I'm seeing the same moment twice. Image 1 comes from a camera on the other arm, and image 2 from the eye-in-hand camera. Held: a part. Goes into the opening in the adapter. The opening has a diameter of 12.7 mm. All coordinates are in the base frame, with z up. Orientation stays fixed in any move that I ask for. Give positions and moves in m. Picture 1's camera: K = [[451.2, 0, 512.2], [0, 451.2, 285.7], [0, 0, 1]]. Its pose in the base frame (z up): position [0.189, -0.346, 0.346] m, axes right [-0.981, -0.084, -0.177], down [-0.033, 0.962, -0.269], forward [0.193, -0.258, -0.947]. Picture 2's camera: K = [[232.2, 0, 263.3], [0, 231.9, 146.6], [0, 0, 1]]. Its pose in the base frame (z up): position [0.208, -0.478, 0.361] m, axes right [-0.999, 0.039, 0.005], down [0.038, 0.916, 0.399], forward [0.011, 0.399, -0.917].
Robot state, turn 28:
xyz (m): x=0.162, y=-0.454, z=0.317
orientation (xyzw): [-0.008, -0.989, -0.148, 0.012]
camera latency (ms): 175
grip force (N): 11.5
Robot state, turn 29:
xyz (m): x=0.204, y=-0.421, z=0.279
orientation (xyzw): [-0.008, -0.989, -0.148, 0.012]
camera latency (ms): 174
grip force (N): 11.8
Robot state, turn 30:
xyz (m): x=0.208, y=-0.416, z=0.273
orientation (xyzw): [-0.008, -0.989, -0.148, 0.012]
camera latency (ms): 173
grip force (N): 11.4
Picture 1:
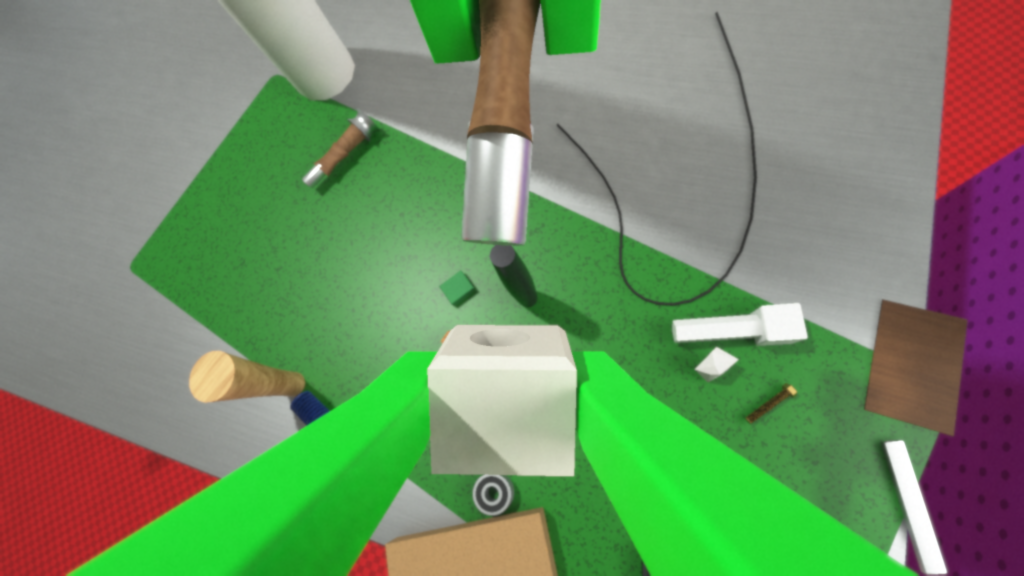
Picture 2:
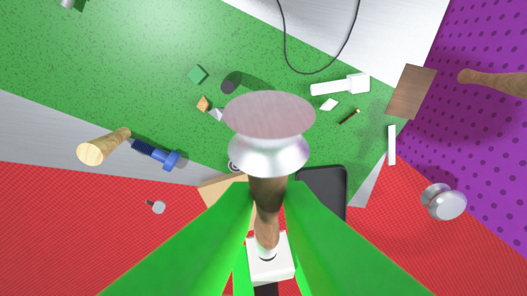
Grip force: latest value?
11.4 N
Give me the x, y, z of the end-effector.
x=0.208, y=-0.416, z=0.273
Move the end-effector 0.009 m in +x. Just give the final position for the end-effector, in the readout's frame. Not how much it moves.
x=0.217, y=-0.416, z=0.273
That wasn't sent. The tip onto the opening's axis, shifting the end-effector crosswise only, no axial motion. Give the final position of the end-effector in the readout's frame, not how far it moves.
x=0.208, y=-0.418, z=0.269
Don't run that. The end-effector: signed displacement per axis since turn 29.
x=0.004, y=0.005, z=-0.006
